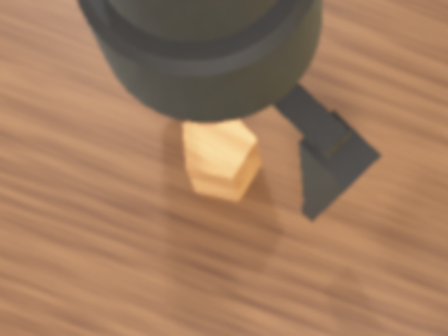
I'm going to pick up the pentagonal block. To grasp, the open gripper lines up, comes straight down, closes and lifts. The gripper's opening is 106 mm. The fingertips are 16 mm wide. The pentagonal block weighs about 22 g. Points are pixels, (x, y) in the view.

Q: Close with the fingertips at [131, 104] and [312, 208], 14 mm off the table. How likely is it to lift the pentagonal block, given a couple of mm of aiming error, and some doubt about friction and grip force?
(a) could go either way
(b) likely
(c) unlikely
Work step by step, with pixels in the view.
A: Way in: clear.
The fingers overlap it by 29 mm from their tips.
Width at the pads: 33 mm
Once gripped, the pads press on it head-on.
Weight: about 22 g
Center of mass: [220, 156], 2 mm horizontally from the middle of where it's gripped
The pads can hold that.
Answer: b
